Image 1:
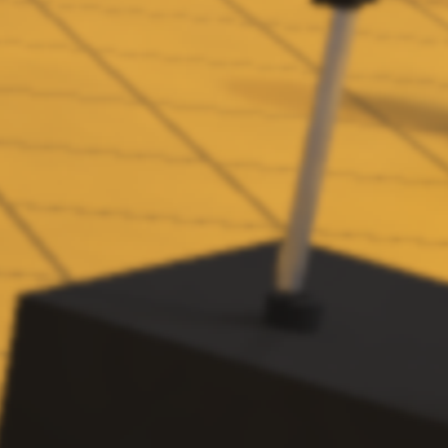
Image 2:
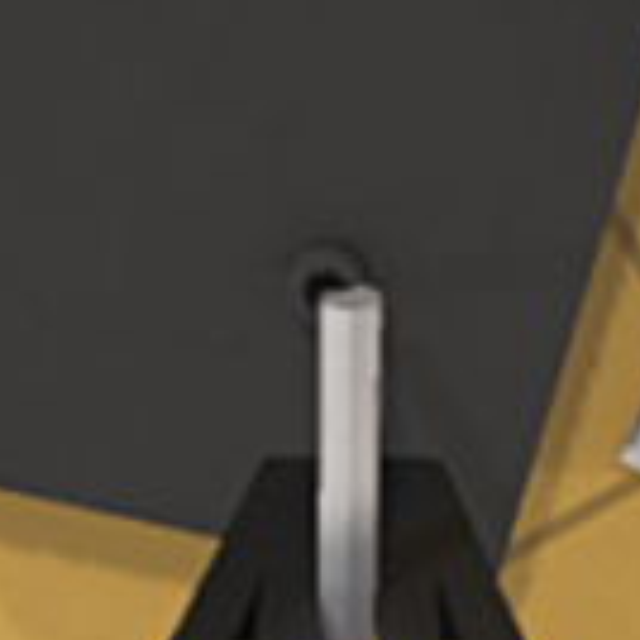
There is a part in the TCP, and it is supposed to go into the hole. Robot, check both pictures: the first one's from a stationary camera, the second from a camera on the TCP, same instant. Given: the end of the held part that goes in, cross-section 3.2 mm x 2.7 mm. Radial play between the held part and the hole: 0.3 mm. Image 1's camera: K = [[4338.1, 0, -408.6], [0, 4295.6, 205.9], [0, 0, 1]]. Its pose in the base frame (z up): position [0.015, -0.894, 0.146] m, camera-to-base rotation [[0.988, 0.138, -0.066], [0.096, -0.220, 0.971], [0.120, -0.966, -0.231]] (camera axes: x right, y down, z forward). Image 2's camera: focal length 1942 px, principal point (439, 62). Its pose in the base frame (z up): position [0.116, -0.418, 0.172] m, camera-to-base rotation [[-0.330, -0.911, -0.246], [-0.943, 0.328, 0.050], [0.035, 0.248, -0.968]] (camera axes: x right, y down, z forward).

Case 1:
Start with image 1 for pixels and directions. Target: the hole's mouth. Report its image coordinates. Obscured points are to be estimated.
(296, 295)

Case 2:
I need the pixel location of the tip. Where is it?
(286, 289)

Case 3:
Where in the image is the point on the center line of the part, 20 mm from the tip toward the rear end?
(321, 125)

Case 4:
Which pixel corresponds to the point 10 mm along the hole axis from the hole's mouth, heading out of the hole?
(309, 213)

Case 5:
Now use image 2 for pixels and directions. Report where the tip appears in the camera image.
(363, 302)

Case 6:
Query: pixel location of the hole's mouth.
(325, 292)

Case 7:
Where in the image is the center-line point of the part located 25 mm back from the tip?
(357, 428)

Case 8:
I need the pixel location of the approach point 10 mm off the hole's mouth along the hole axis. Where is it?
(322, 341)

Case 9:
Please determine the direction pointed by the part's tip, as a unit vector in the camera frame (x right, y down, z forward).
[-0.02, -0.21, 0.98]

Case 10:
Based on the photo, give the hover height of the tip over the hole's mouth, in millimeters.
1.1

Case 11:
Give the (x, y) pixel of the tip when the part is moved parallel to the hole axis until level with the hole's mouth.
(363, 297)

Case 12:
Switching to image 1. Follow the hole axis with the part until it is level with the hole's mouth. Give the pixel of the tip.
(285, 298)

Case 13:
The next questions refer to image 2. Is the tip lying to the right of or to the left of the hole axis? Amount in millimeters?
3.1 mm right

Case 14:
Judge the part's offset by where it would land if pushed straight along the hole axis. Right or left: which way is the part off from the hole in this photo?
It's off to the right.

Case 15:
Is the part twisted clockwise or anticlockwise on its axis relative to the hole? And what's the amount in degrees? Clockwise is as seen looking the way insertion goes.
Unclear from this view: somewhere between 9° clockwise and 21° anticlockwise. A closer look or another angle would help.

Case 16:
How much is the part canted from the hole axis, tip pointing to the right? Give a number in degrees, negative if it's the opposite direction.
+1

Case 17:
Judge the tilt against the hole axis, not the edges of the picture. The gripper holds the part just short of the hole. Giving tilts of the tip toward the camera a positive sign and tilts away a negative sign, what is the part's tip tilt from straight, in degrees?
-2°

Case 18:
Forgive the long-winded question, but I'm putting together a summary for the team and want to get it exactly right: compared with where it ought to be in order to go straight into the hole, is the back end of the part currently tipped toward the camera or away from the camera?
Toward
